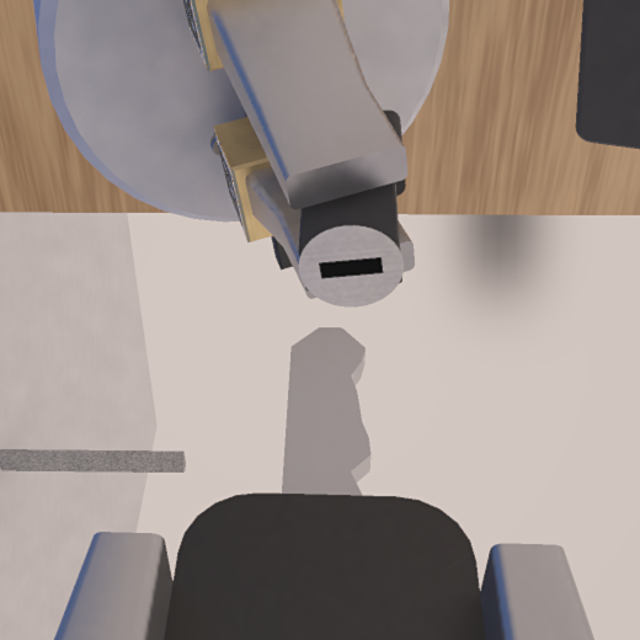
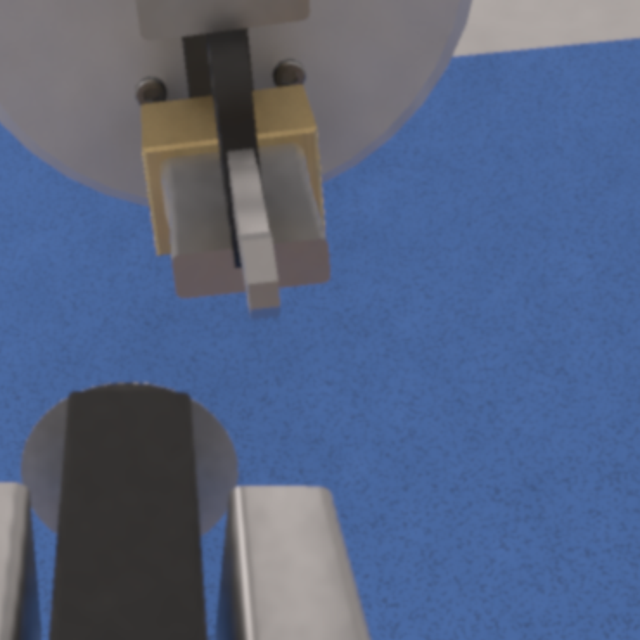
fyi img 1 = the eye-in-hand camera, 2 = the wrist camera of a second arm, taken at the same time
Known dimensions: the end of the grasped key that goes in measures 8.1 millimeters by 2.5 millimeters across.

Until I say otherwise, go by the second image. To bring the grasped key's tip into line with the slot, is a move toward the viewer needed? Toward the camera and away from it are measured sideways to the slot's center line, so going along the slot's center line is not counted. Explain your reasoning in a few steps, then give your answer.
The second image: tip at [264, 295], slot at [129, 473]
The first image: tip at [330, 336], slot at [351, 267]
Let g be the gap along the axis, d the offset away from the second image's camera, and s the offset to the right in the second image
s ≈ 10.8 mm
In the second image it looks 14.4 mm out along the axis: 0.62 g - 0.78 d + 0.08 s = 14.4
In the first image it looks -2.2 mm across the axis (right is positive): -1.0 d = -2.2
Solving: g = 24.6 mm, d = 2.2 mm
Final answer: yes

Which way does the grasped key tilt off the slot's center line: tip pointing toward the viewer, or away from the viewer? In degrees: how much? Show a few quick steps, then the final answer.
Tip at [264, 295]
30 mm back along its center line: [237, 147]
If it were straight, that would be at [237, 147]
The difference has a component of 0.0 px away from the viewer
At about 8.84 px/mm, that's 0.0 / 8.84 = 0.0 mm
Its rear end leans asin(0.0 / 30) = 0° that way
Final answer: 0°

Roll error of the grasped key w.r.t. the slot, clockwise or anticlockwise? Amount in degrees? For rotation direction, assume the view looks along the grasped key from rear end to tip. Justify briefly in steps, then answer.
Across its tip, its midline runs from [248, 297] to [279, 293]
Matched to the slot, that would run from [248, 295] to [279, 295]
So it's rolled about 8° clockwise
Final answer: clockwise, 8°
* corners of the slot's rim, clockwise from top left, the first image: [318, 262], [381, 256], [383, 273], [321, 278]
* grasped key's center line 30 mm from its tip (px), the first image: [325, 586]
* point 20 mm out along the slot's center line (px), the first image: [351, 375]
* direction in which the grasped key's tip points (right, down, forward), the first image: [0.04, -0.68, 0.73]
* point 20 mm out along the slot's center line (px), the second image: [130, 312]
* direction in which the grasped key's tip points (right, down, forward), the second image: [-0.03, 0.43, -0.90]
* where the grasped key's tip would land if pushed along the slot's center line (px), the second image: [298, 488]
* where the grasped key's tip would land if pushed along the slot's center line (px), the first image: [333, 201]
